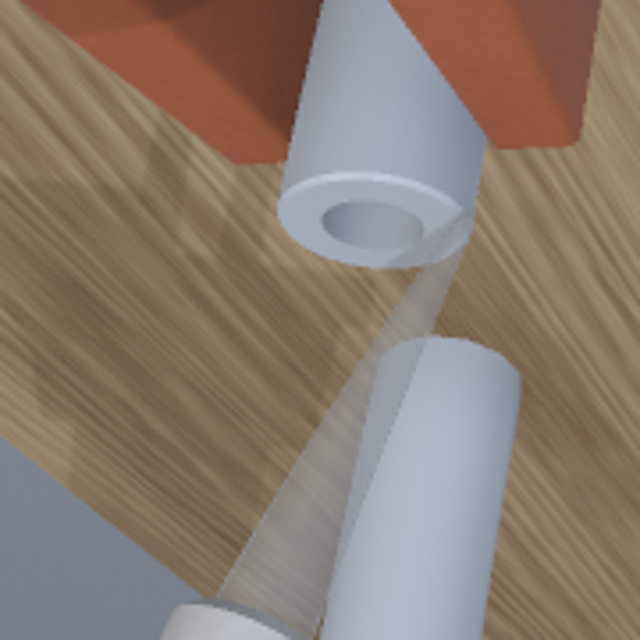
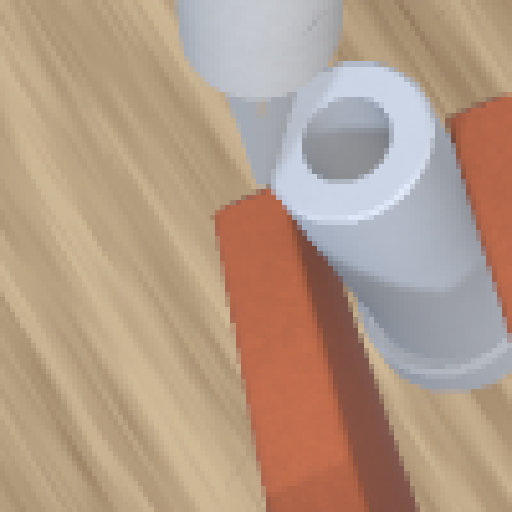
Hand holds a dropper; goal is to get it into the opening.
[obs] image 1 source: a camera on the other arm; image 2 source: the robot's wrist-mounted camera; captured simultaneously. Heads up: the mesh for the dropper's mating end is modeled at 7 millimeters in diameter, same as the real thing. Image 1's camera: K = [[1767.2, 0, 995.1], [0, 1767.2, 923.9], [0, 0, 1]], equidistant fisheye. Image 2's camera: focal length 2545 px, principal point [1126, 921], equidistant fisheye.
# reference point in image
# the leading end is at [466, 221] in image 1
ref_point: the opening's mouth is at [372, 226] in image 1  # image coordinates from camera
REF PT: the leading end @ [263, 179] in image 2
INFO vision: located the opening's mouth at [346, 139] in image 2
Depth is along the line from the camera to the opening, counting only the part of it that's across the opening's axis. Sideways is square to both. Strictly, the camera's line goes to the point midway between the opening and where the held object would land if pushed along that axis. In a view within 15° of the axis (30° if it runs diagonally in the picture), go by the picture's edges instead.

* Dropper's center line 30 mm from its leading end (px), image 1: [280, 584]
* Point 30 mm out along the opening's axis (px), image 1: [312, 626]
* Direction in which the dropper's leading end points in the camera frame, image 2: [-0.31, 0.02, 0.95]
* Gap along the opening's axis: 0 mm
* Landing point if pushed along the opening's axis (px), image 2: [265, 181]
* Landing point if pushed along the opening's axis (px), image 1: [467, 216]
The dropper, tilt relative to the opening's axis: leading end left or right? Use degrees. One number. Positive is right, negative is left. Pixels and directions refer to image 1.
+17
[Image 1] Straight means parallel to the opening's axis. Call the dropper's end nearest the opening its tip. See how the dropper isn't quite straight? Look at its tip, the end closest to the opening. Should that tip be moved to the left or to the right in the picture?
Left
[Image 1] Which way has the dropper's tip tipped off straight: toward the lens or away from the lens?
Away from the lens, by 4°.
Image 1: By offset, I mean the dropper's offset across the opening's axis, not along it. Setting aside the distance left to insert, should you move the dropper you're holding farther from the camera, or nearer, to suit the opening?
Farther
